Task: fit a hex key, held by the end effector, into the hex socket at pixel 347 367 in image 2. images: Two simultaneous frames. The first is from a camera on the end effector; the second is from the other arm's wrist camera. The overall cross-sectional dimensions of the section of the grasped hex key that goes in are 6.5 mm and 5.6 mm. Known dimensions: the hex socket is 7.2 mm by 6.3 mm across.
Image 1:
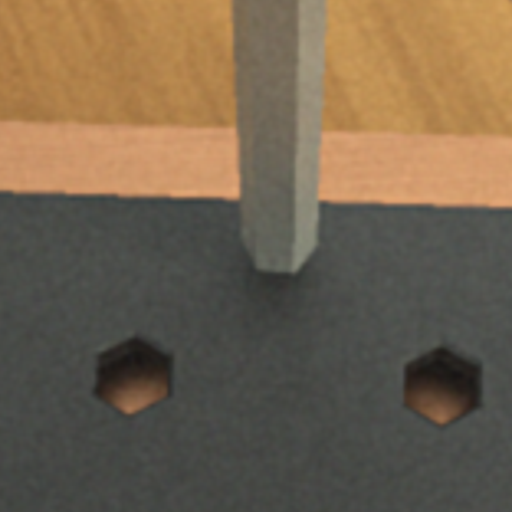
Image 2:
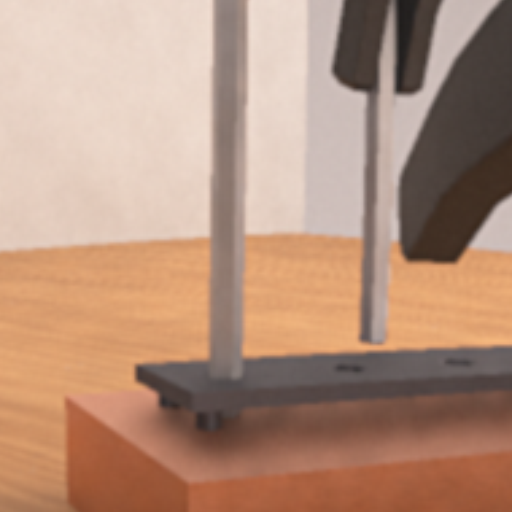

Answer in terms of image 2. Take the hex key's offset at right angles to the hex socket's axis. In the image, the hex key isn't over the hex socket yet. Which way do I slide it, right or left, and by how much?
Left, 5 mm
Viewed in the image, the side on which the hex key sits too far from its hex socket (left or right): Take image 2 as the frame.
Right
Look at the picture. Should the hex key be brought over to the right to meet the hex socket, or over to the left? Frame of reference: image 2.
left
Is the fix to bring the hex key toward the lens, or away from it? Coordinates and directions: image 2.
Toward the lens, 16 mm.
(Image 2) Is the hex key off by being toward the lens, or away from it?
Away from the lens, 16 mm.
